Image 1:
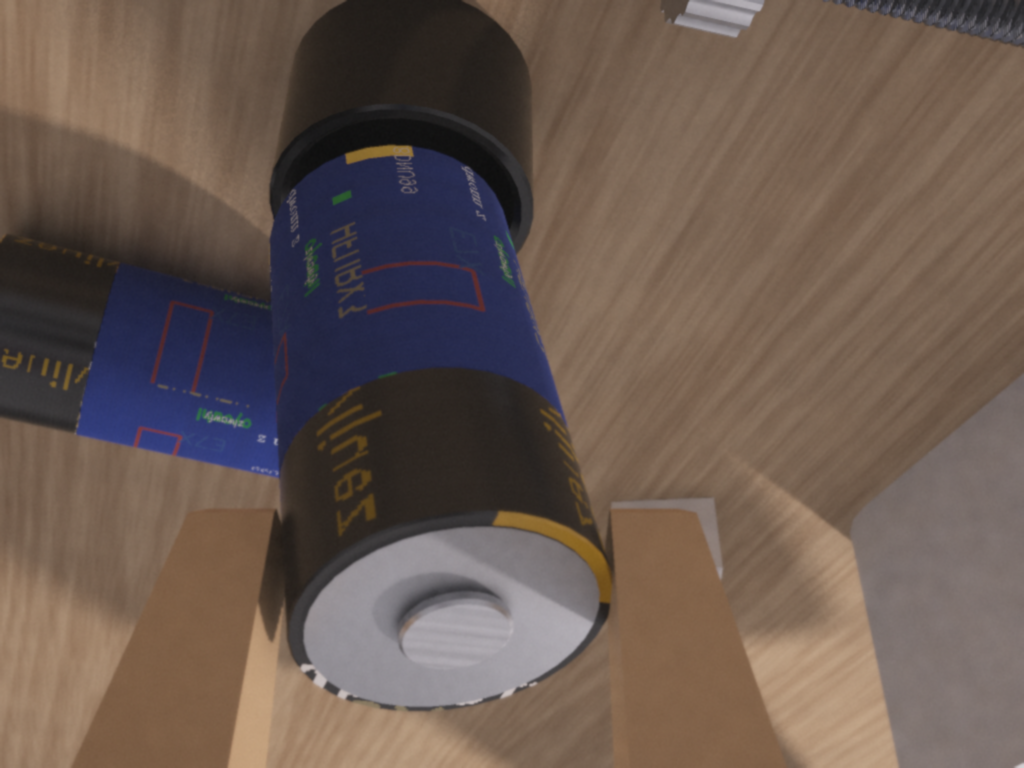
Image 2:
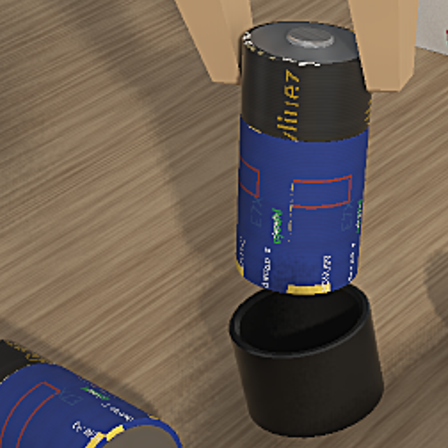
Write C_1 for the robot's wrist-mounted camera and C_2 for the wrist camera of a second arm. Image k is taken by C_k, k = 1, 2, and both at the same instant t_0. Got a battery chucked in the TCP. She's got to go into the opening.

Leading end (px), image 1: [390, 247]
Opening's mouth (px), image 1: [402, 212]
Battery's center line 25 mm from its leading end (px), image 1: [416, 404]
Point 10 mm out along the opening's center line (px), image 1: [396, 274]
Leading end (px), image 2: [297, 266]
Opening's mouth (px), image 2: [299, 314]
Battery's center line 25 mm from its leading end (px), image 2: [303, 159]
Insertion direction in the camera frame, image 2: [0.10, 0.81, 0.58]
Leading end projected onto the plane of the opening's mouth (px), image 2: [304, 304]
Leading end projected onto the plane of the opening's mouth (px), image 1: [395, 186]
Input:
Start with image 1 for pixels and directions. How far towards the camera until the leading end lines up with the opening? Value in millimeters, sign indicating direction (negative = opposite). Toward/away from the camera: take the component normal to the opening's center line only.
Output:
-3.9
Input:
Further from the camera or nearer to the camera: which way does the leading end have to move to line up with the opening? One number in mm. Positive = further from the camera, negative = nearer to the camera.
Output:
3.9
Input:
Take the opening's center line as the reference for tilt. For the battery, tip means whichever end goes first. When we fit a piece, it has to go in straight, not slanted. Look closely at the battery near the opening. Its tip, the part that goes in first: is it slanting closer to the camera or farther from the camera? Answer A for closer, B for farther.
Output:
B
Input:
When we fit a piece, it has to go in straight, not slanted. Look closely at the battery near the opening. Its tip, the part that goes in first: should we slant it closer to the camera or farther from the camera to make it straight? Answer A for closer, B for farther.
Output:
A
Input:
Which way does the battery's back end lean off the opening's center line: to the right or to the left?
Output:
Right
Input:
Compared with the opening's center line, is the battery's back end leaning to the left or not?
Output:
No
